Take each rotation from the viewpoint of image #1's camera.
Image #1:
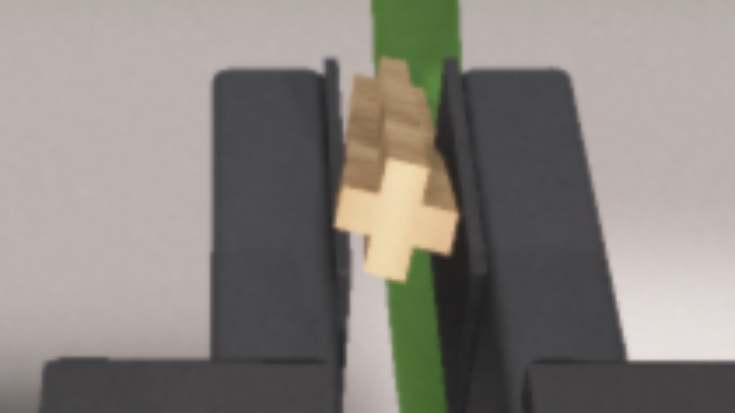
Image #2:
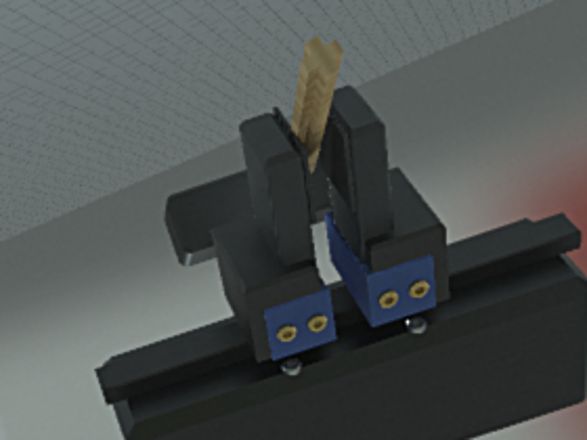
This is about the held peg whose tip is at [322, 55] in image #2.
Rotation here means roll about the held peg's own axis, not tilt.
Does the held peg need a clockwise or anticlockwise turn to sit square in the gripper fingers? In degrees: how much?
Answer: 12 deg anticlockwise
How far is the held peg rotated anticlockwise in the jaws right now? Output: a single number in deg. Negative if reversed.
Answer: -12
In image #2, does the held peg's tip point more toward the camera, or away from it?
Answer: toward
